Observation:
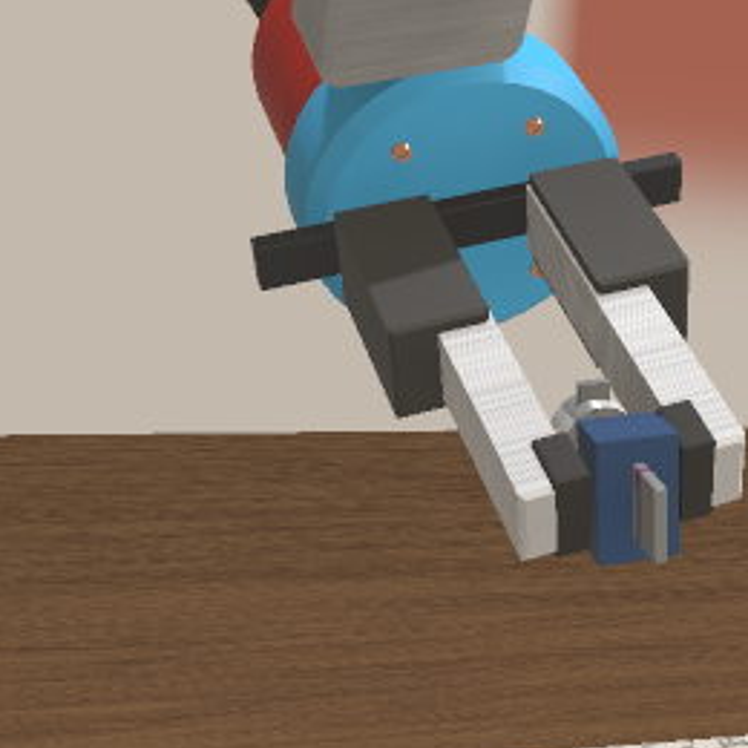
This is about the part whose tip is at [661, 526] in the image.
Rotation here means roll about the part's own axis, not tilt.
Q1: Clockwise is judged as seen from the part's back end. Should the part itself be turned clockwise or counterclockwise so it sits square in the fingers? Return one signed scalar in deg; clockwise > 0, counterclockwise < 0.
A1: 7.2

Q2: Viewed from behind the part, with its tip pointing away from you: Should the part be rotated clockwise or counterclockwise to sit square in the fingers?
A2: Clockwise

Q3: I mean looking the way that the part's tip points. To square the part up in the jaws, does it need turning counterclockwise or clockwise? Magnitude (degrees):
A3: 7.2° clockwise

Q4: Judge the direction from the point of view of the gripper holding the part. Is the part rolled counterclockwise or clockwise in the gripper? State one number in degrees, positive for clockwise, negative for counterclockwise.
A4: -7.2
